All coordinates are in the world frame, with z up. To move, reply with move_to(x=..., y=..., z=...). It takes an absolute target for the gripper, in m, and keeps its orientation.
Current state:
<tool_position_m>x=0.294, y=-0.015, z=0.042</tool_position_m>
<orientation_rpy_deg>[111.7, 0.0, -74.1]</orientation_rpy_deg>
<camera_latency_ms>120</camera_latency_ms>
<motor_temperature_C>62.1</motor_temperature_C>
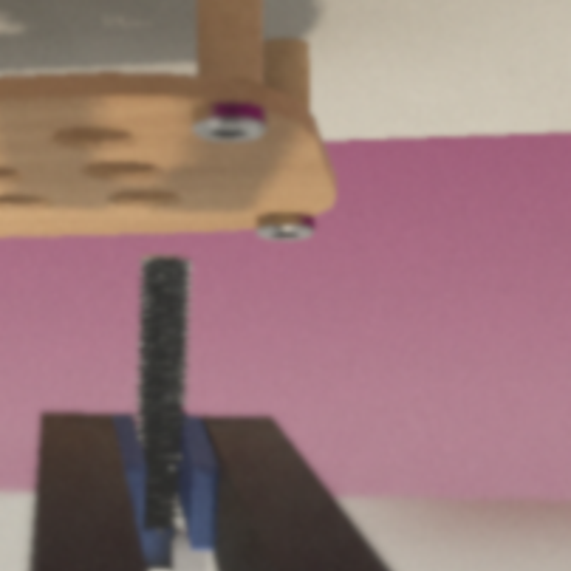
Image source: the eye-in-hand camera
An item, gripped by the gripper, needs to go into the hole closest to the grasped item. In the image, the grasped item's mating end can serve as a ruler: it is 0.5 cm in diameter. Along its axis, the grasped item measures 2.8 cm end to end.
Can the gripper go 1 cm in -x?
move_to(x=0.284, y=-0.015, z=0.042)

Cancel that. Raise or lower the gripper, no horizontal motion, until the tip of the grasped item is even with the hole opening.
move_to(x=0.294, y=-0.015, z=0.037)
